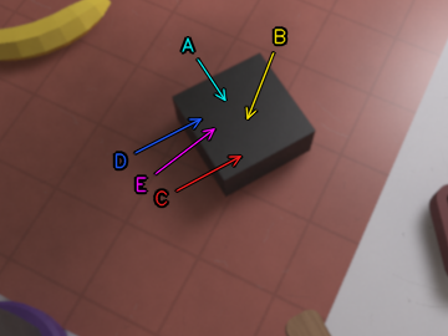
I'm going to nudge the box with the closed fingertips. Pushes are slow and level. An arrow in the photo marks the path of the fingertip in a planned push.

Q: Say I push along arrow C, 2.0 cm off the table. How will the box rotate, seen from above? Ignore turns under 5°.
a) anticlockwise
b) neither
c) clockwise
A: a
